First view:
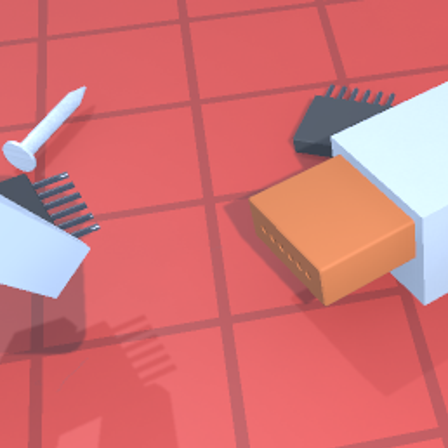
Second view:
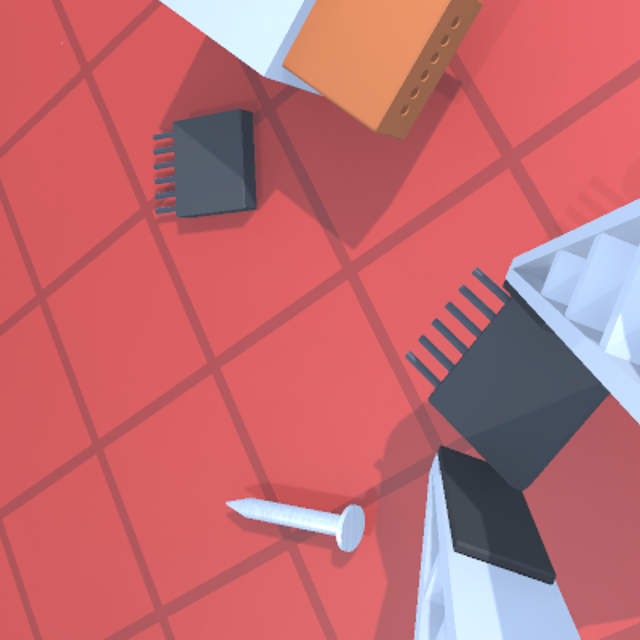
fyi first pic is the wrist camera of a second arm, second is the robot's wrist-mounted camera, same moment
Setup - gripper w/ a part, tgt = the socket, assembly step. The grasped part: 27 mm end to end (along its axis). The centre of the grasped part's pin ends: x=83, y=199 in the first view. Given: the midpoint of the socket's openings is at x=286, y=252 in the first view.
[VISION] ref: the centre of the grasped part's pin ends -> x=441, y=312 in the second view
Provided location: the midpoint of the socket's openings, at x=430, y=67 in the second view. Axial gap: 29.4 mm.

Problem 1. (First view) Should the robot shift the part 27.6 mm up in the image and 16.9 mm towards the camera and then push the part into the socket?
No. That move goes the wrong way. Tilt the part's rear end 4° down in the image and 4° towards the camera, pivoting on its leading end. Roll it 4° counterclockwise, as seen from its rear end. Shift the part 27.6 mm down in the image and 16.9 mm towards the camera. Then slide it straight in.
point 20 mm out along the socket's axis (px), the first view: x=204, y=294
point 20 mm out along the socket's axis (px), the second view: x=519, y=124
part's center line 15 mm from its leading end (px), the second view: x=509, y=378
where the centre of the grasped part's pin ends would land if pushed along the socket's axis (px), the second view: x=315, y=212
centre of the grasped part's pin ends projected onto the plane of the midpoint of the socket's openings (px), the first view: x=205, y=145
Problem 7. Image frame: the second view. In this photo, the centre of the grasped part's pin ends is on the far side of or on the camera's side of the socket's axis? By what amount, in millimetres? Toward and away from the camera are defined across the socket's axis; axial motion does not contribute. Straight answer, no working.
3.1 mm to the camera's side
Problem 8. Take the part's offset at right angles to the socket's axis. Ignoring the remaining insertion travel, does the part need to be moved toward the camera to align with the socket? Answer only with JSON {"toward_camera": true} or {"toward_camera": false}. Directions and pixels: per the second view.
{"toward_camera": false}
